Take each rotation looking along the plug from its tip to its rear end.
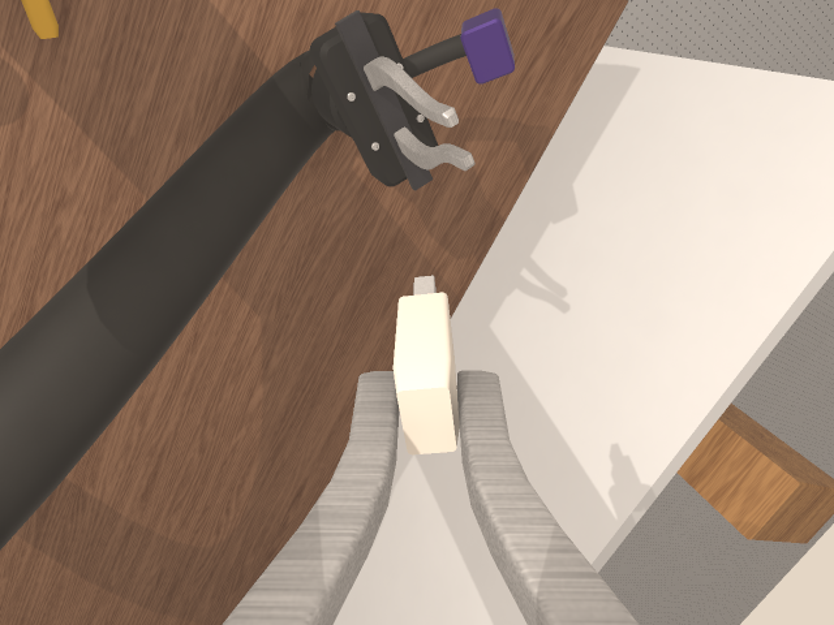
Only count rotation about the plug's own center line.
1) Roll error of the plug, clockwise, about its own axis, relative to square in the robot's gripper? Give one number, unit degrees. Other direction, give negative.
+6
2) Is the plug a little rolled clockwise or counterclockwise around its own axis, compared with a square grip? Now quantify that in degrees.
Clockwise, 6 degrees
